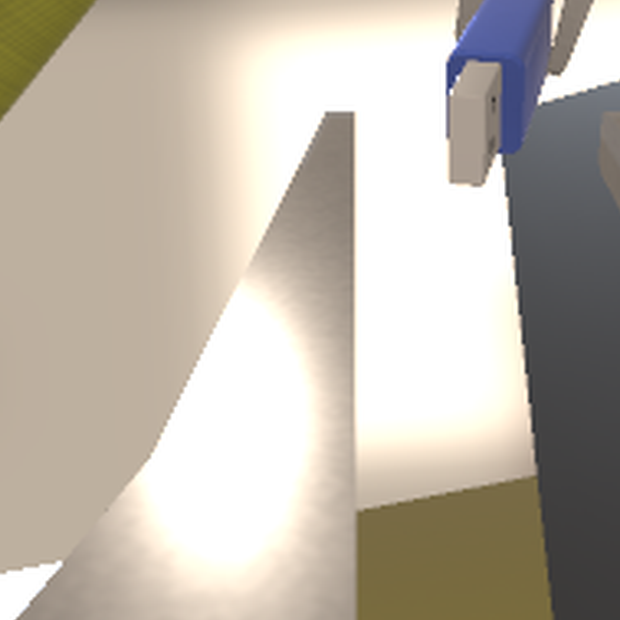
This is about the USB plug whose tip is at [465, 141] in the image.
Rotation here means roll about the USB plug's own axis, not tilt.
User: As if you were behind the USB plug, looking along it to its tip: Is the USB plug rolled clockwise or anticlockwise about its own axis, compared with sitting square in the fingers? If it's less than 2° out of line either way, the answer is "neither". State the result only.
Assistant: Clockwise
